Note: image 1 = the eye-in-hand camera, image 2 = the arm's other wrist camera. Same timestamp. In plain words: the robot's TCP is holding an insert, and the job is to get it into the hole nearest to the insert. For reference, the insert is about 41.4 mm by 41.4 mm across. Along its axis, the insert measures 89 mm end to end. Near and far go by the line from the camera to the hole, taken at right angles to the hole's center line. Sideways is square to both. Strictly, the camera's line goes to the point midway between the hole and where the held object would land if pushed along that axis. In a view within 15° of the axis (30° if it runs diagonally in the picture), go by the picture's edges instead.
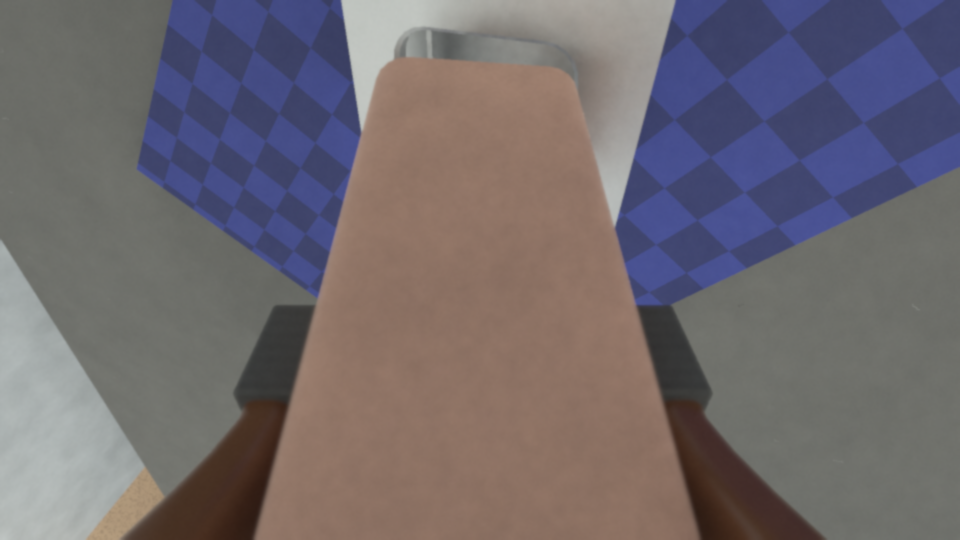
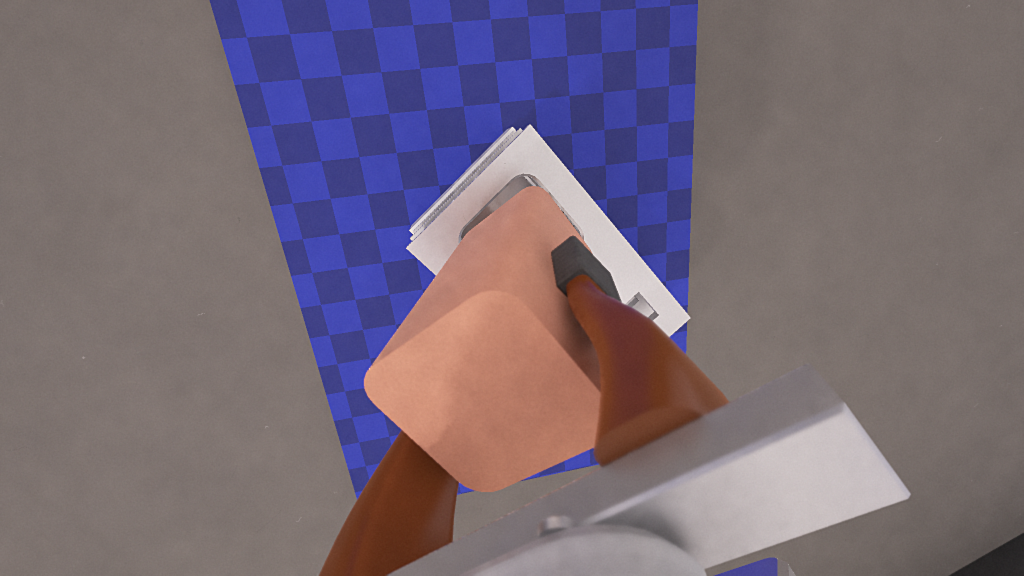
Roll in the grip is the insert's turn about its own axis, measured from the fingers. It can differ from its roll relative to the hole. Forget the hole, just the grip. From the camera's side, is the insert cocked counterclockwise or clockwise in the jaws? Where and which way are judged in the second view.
clockwise

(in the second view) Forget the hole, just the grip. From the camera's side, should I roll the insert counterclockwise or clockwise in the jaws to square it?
counterclockwise

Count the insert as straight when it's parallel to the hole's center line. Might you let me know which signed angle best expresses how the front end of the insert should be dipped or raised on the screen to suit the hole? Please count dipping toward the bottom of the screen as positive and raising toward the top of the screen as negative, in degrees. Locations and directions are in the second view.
+7.9°

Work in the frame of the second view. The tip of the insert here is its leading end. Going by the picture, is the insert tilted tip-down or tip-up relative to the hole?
tip-up

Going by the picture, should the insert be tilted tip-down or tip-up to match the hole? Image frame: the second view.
tip-down

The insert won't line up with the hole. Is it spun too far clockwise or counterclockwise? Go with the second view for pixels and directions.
It's spun 4.0° too far clockwise.

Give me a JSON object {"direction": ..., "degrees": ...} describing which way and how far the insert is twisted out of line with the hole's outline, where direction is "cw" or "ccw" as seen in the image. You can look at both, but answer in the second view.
{"direction": "cw", "degrees": 4.0}

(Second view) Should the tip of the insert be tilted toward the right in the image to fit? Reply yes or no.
no

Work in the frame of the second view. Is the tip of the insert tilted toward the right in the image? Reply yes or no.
yes

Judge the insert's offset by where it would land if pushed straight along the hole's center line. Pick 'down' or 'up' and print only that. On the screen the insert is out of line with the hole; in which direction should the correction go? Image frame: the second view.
up

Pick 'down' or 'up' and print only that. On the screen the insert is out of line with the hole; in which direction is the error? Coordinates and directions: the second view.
down

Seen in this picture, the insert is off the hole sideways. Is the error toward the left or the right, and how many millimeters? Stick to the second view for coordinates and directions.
Toward the left, 1 mm

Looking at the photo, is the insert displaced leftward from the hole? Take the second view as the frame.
Yes

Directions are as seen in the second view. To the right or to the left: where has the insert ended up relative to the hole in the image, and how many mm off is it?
To the left, 1 mm
